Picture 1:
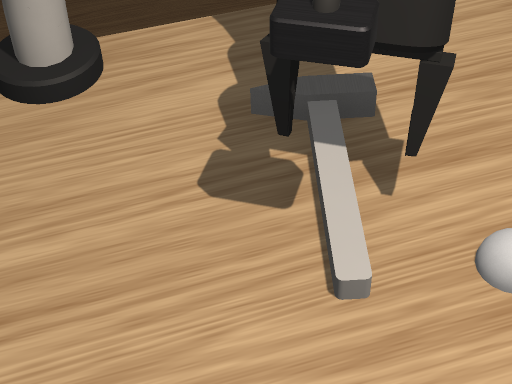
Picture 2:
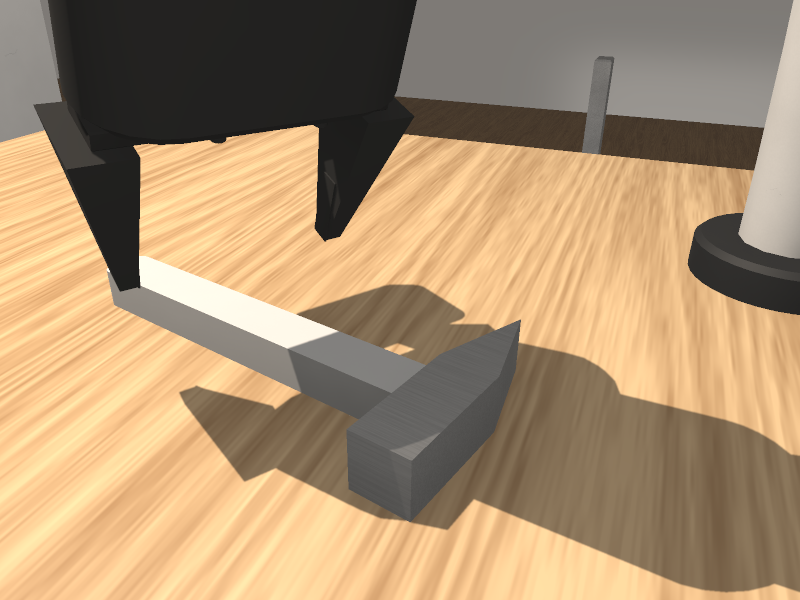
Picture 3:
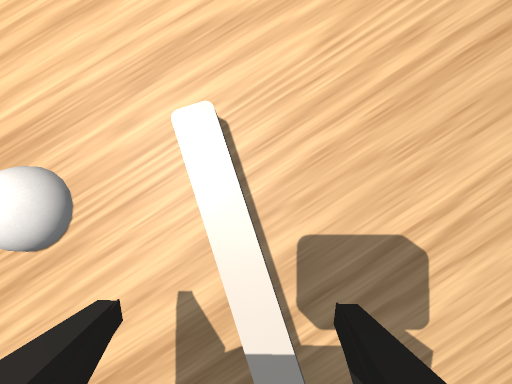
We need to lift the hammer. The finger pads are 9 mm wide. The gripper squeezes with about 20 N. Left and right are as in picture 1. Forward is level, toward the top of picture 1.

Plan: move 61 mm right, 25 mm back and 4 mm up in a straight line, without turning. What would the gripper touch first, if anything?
Nothing
